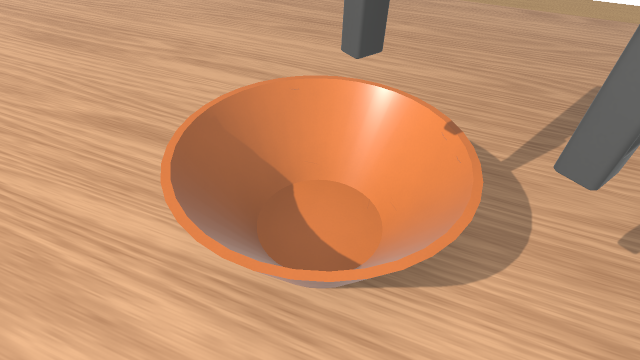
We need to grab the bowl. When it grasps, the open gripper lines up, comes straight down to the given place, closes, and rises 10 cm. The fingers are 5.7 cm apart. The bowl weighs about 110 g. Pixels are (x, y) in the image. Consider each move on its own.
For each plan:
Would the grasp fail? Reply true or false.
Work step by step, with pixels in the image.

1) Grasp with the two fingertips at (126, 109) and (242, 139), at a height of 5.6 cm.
Way in: clear.
Between the pads: nothing. They close 0.5 cm short of it.
Answer: true

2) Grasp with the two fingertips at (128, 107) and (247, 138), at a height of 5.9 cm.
Way in: clear.
Between the pads: nothing. They close 0.8 cm short of it.
Answer: true
